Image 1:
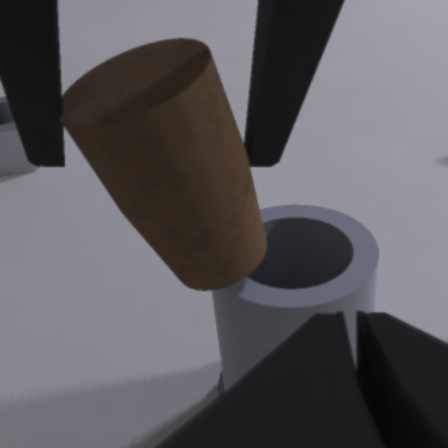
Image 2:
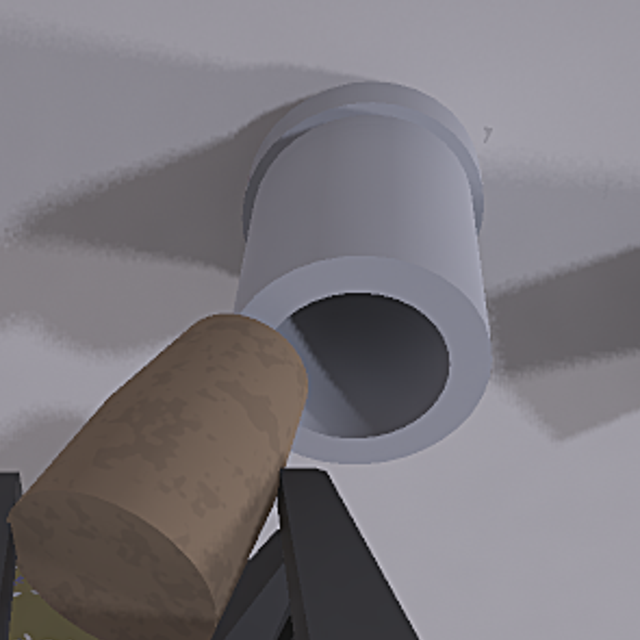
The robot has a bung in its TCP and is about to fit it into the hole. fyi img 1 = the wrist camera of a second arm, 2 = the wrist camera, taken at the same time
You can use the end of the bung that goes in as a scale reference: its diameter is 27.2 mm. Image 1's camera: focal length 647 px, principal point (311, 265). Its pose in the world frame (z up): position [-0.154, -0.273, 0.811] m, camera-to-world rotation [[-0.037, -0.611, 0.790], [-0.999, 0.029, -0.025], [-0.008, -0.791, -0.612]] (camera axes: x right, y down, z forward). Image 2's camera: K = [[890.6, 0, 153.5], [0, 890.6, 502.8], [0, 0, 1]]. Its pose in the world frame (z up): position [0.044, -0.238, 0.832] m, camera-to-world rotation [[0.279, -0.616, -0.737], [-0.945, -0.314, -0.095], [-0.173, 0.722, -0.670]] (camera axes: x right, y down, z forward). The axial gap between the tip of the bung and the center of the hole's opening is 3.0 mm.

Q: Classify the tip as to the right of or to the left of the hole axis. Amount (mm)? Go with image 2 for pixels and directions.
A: 16.6 mm left
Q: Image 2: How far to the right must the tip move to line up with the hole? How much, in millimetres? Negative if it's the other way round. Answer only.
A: 16.6
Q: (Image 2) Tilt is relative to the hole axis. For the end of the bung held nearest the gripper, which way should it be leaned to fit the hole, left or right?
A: right
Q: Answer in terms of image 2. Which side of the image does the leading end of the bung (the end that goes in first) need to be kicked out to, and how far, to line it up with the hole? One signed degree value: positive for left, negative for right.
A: 16°
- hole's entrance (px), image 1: (293, 250)
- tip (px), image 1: (221, 255)
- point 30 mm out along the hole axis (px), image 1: (289, 129)
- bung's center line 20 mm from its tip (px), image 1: (185, 183)
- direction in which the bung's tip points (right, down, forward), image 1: [0.27, 0.70, 0.66]
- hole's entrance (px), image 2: (353, 370)
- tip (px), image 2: (241, 373)
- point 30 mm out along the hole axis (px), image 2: (348, 517)
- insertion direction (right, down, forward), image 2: [0.17, -0.72, 0.67]
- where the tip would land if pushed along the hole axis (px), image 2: (243, 361)
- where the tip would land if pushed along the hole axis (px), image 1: (222, 266)
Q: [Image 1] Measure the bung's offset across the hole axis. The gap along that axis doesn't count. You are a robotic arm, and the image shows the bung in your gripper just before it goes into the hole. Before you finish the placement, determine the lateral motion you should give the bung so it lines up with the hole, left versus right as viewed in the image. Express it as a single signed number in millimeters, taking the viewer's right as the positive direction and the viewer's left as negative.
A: +16.1 mm
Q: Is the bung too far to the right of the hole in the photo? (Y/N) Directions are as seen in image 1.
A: N
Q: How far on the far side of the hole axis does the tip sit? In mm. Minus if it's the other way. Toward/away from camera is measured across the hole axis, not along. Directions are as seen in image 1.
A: -4.0
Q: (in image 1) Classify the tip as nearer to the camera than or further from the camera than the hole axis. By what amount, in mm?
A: 4.0 mm nearer
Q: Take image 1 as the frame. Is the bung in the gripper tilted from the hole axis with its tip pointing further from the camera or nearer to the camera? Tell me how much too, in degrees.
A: 4° further
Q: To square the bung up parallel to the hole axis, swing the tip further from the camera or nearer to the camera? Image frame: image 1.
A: nearer
